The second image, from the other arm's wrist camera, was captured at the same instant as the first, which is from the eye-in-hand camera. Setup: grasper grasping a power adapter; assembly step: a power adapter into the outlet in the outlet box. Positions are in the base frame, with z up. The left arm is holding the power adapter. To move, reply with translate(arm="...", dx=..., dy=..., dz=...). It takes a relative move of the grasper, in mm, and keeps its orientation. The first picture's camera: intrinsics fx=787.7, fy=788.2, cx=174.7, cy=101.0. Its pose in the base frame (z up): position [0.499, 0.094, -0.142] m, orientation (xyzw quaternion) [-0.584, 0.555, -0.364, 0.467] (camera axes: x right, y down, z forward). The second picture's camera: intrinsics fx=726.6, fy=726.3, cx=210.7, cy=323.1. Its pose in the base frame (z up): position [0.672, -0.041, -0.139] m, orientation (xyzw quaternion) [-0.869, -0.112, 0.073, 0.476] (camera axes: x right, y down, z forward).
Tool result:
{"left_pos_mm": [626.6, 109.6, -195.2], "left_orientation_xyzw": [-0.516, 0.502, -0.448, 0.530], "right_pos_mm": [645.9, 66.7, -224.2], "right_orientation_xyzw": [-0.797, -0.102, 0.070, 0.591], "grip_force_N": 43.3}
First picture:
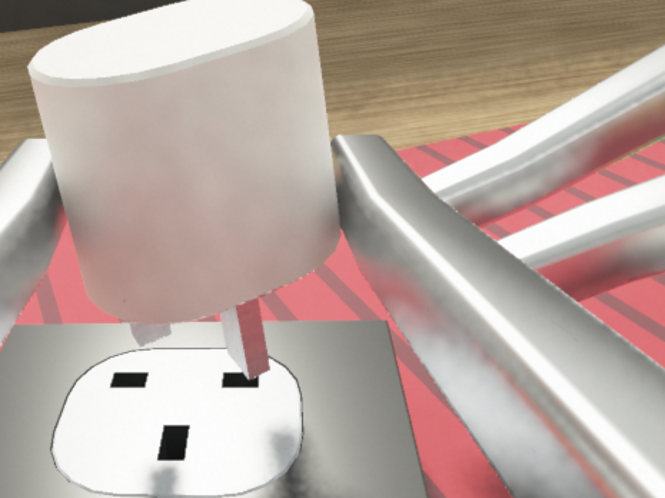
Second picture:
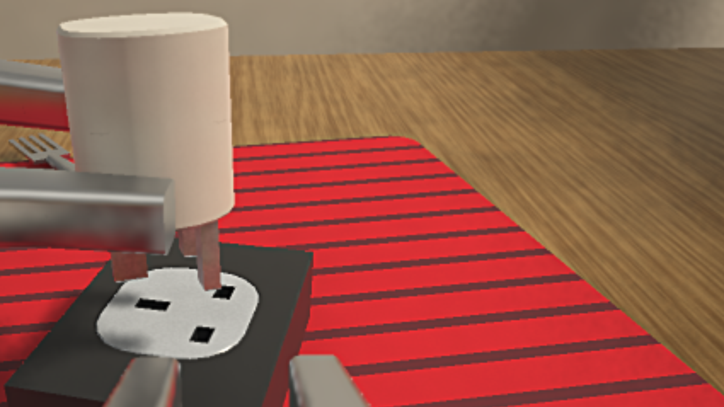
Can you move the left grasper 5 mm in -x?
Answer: translate(arm="left", dx=-5.0, dy=0.0, dz=0.0)
